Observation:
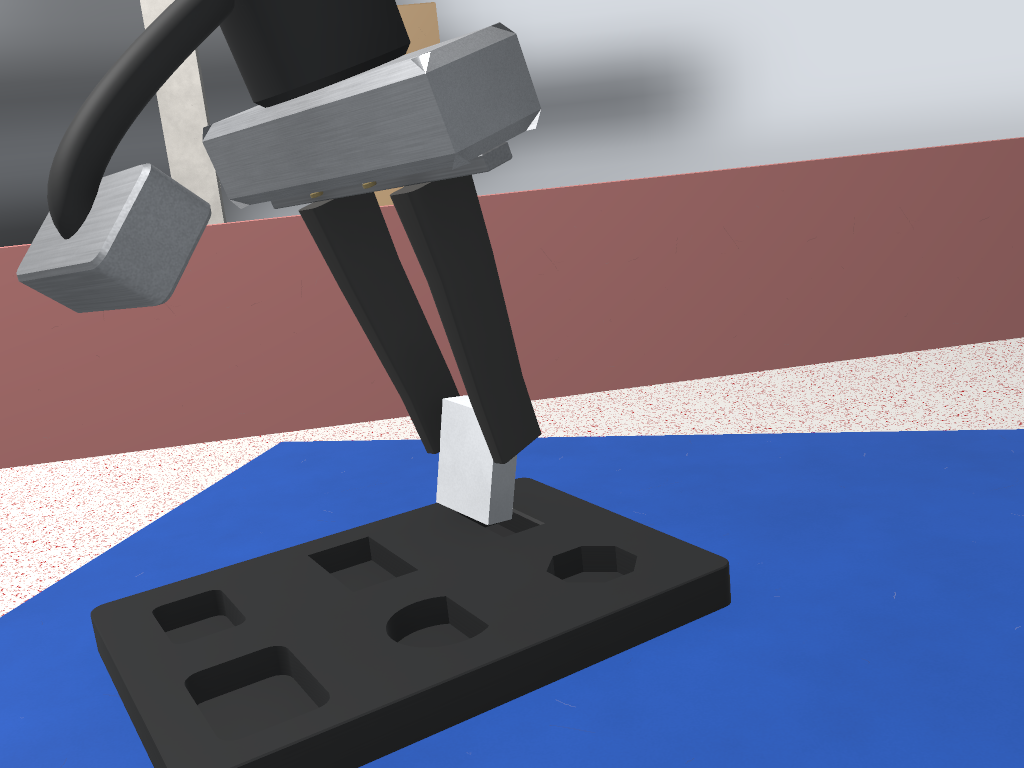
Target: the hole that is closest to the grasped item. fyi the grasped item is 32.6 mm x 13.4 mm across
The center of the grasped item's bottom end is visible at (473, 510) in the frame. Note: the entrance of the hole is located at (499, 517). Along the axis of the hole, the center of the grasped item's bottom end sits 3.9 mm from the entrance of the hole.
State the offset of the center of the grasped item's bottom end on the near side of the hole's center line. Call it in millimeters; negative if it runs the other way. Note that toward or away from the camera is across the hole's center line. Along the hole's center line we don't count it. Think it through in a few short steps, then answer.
Leading end at (473, 510), hole at (499, 517)
Gap along the axis ≈ 3.9 mm
Pushed straight in, it lands at (474, 519)
Its miss has a component of 1.5 px to the far side
Scale that way ≈ 0.86 px/mm
Offset = 1.5 / 0.86 = 1.7 mm
So: -1.7

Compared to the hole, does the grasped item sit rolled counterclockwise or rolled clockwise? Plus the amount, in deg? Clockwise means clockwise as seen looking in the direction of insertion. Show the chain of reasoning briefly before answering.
Across its leading end, its midline runs from (461, 513) to (485, 507)
Matched to the hole, that would run from (459, 512) to (487, 508)
So it's rolled about 12° counterclockwise
So: counterclockwise, 12°

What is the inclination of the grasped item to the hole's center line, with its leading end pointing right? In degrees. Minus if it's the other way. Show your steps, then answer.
Leading end at (473, 510)
30 mm back along its center line: (478, 441)
If it were straight, that would be at (465, 442)
The difference has a component of 12.9 px right
At about 2.43 px/mm, that's 12.9 / 2.43 = 5.3 mm
Its tail end leans asin(5.3 / 30) = 10° that way, so its leading end points left
So: -10
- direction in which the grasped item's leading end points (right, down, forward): [-0.08, 0.97, 0.21]
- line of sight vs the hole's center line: 69°
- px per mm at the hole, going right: 2.4
